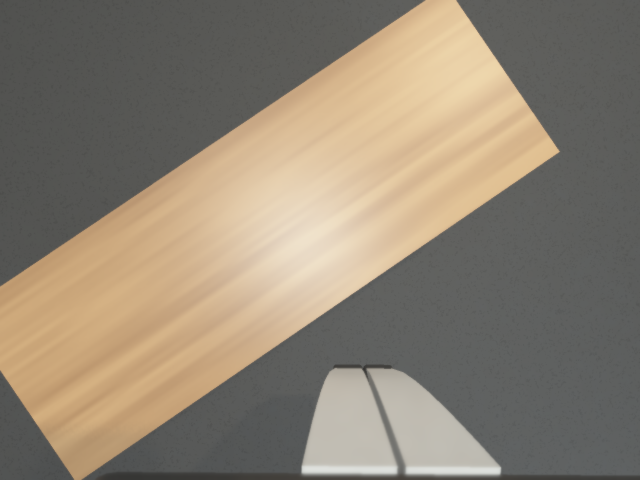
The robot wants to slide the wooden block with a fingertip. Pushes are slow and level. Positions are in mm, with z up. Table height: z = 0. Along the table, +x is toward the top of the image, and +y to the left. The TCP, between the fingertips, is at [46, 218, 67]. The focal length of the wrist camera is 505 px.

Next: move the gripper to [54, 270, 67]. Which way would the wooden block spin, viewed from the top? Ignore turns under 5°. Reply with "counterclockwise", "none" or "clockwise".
clockwise

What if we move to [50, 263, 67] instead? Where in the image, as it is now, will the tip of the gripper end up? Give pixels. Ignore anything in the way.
[206, 360]

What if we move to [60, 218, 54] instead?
[358, 320]

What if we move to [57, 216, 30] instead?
[356, 318]

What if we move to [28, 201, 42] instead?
[404, 407]

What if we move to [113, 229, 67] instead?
[322, 146]

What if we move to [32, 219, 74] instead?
[360, 430]
